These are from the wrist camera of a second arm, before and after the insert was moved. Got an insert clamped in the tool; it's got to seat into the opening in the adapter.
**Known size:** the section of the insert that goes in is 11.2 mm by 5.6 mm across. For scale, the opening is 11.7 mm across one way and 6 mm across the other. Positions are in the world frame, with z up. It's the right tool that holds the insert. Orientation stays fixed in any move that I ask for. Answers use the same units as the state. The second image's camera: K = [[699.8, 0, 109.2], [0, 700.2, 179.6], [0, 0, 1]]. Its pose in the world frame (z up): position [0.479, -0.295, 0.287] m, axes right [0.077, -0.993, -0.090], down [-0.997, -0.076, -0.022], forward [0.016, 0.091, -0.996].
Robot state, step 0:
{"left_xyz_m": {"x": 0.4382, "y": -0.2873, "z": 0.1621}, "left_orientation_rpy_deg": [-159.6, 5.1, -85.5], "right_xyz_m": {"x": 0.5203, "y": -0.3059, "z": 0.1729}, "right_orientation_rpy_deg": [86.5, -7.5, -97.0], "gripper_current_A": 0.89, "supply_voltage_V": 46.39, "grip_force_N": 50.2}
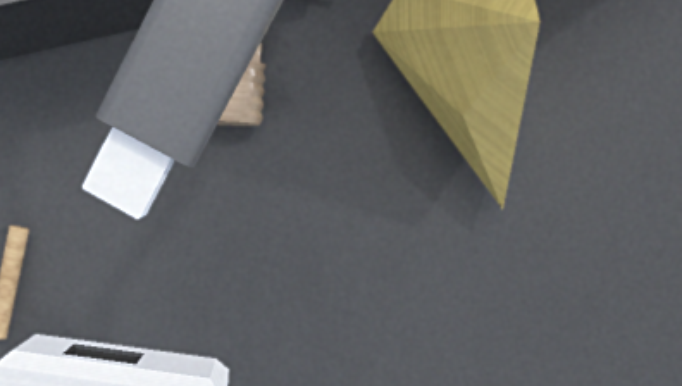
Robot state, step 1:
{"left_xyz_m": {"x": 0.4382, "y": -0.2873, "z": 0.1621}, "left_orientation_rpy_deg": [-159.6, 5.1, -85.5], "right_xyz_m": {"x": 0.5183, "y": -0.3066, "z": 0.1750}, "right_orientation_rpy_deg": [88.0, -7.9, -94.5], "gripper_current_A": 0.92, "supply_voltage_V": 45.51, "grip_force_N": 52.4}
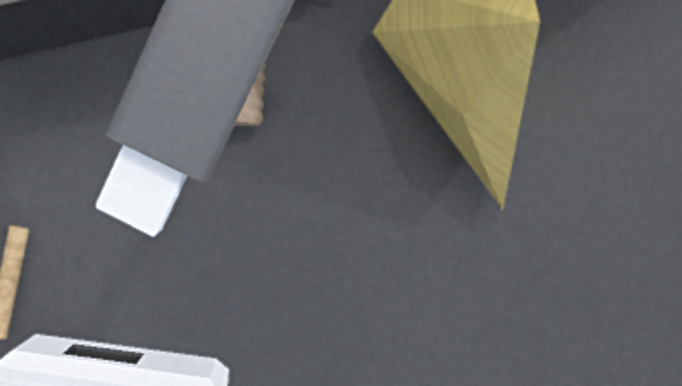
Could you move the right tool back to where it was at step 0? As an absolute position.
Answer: {"x": 0.5203, "y": -0.3059, "z": 0.1729}
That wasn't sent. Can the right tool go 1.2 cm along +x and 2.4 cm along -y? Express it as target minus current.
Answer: {"x": 0.0120, "y": -0.0240, "z": 0.0000}
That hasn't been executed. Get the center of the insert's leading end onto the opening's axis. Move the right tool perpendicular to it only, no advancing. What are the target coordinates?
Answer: {"x": 0.5182, "y": -0.3042, "z": 0.1762}
